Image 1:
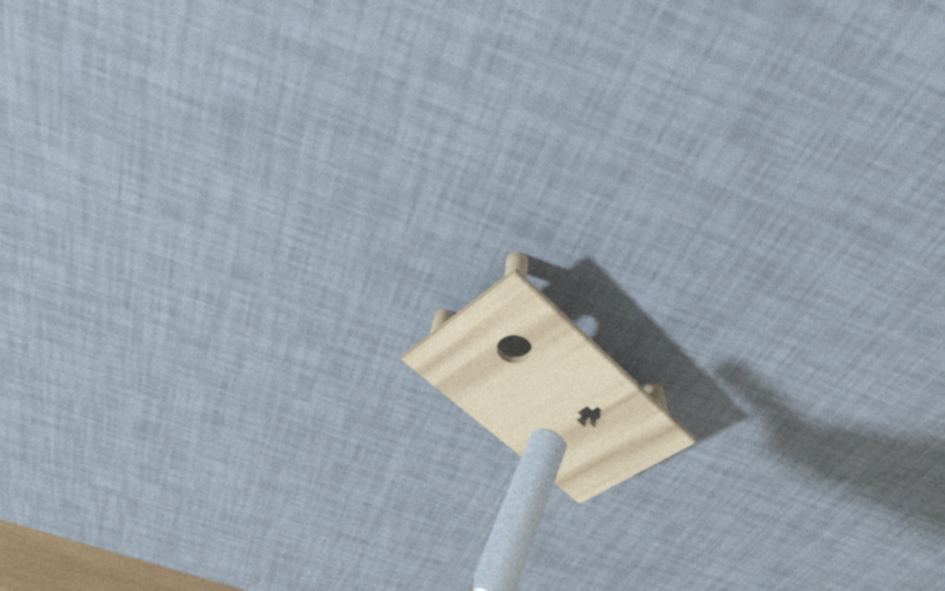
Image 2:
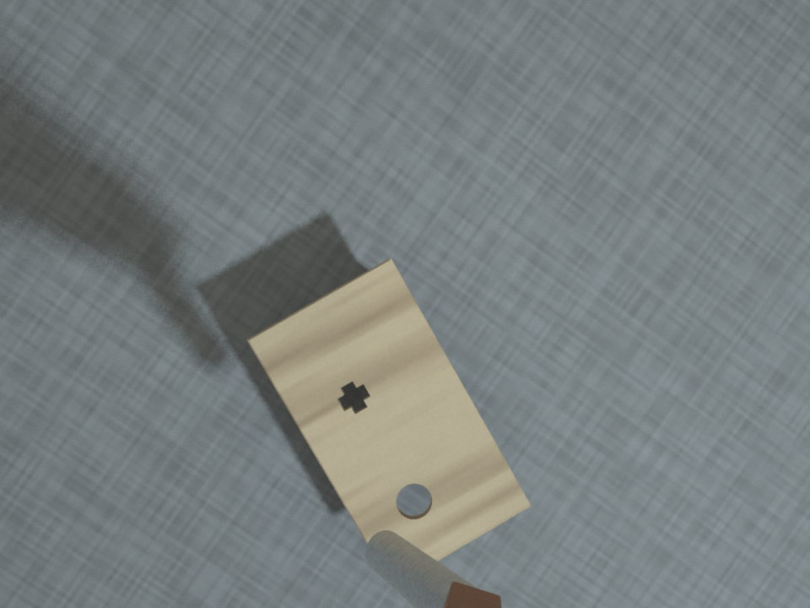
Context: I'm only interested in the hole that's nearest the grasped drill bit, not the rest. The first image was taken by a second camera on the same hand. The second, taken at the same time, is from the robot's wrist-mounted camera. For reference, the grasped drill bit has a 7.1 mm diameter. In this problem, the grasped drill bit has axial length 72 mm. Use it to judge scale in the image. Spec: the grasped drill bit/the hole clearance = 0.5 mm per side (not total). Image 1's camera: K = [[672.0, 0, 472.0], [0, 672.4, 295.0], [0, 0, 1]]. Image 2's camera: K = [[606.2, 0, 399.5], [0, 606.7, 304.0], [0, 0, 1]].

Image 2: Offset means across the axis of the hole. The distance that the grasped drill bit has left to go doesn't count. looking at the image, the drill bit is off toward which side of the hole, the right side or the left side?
the left side
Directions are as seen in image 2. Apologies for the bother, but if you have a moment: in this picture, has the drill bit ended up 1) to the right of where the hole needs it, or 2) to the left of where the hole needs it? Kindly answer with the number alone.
2
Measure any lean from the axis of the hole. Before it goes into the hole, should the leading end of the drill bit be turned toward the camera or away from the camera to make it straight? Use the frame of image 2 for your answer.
toward
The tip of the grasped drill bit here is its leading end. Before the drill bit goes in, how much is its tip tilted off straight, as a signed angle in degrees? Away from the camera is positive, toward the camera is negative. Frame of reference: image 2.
+4.6°
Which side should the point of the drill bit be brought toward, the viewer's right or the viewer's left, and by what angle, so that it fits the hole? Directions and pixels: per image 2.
The viewer's right, 20.6°
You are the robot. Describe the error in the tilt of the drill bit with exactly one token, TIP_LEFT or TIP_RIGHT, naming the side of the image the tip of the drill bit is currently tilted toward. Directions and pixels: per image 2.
TIP_LEFT
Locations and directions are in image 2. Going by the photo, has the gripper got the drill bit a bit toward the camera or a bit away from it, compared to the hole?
A bit toward the camera, 2.5 mm.
